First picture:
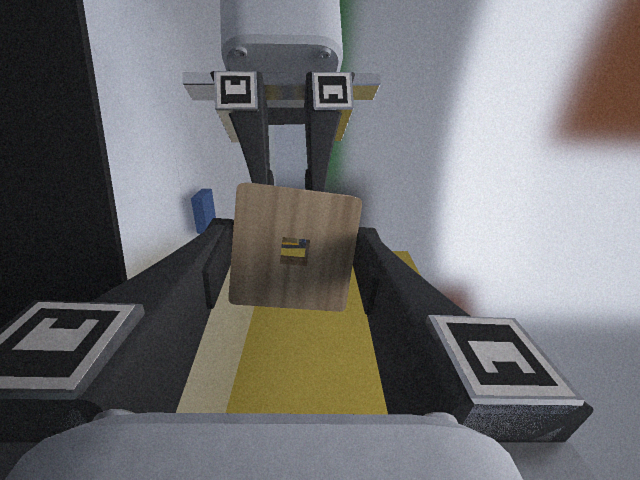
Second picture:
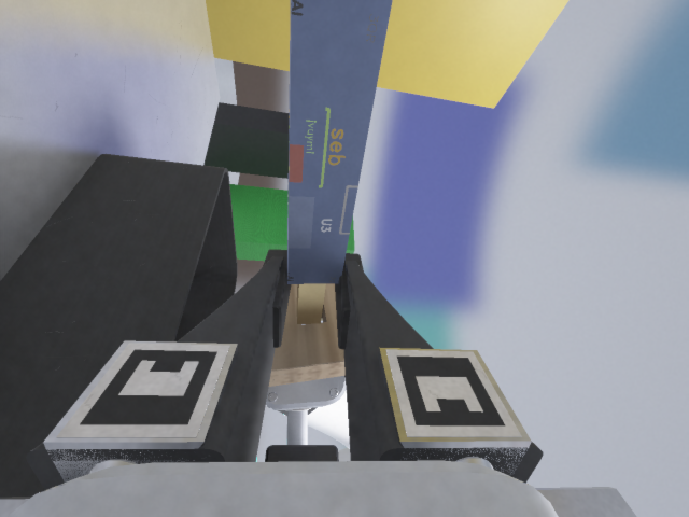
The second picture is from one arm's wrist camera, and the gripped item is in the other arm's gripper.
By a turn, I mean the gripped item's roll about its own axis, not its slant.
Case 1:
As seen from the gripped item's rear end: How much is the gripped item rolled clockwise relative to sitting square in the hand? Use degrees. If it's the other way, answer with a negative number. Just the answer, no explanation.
3
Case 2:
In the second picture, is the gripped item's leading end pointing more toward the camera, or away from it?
toward
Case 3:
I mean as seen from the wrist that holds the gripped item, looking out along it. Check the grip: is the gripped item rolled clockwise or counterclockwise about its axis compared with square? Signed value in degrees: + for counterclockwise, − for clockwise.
-3
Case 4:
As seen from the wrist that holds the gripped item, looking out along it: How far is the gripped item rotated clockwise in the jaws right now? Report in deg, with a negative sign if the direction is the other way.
3
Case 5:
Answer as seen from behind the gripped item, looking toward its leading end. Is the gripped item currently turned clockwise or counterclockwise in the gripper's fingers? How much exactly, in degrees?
clockwise, 3 degrees
